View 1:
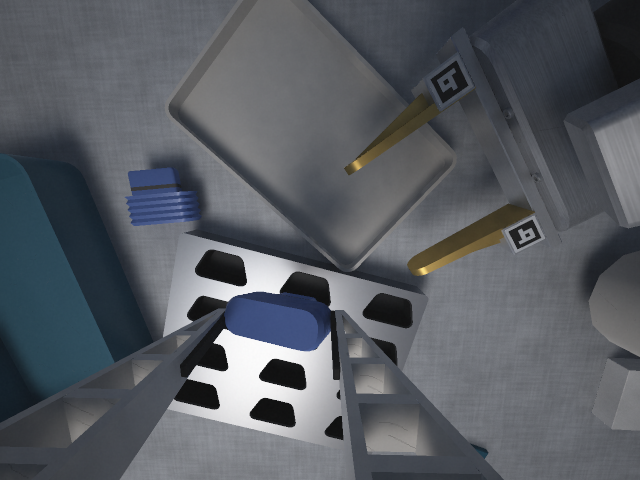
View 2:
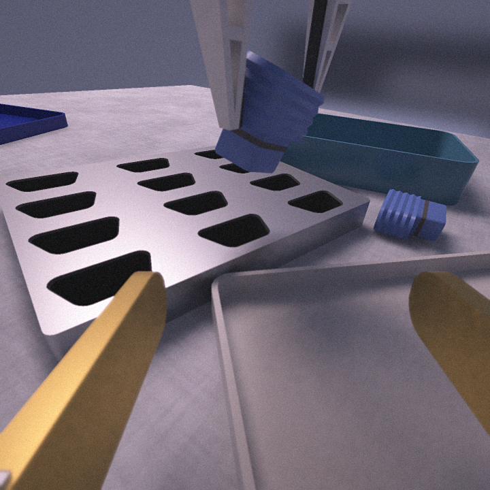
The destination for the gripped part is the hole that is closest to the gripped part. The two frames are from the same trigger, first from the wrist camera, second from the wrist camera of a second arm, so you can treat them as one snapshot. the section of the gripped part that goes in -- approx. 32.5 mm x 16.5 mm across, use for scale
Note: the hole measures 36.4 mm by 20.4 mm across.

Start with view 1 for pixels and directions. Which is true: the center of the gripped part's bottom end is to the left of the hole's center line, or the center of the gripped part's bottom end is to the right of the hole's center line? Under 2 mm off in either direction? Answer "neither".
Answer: Left
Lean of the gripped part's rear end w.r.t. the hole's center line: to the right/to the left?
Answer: Left
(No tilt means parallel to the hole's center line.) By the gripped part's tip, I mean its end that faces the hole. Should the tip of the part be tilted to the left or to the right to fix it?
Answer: The tip should be tilted to the left.
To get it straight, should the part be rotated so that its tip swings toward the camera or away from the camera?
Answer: Toward the camera
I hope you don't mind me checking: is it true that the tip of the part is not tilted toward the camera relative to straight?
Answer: Yes
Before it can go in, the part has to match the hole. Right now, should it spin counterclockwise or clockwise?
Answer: clockwise
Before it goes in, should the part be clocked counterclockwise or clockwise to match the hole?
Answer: clockwise
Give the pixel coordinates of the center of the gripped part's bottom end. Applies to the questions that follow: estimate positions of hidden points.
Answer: (298, 308)
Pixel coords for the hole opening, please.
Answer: (307, 288)
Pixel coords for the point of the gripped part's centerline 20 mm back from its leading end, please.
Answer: (284, 315)
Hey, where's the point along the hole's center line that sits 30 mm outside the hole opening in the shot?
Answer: (304, 307)
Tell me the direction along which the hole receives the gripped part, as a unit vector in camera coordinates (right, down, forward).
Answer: [0.01, -0.18, 0.98]
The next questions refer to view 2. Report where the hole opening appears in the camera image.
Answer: (239, 230)
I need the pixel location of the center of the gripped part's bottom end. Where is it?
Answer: (249, 163)
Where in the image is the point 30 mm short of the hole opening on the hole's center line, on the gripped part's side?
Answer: (242, 172)
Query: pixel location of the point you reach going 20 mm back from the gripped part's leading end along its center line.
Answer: (269, 119)
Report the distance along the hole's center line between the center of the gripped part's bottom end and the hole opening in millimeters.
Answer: 34 mm
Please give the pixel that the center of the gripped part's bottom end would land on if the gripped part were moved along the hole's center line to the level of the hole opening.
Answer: (244, 228)
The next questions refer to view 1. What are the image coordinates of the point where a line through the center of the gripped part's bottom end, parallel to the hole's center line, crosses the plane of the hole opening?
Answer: (302, 287)
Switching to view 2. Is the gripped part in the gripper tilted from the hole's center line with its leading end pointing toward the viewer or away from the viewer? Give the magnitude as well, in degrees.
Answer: 3 degrees toward
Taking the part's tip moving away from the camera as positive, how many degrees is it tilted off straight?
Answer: -3°
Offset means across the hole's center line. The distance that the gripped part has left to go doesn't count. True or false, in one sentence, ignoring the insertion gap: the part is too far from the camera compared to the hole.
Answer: True, it is too far from the camera.
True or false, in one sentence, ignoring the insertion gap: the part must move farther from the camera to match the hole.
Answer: False, it must not move farther from the camera.
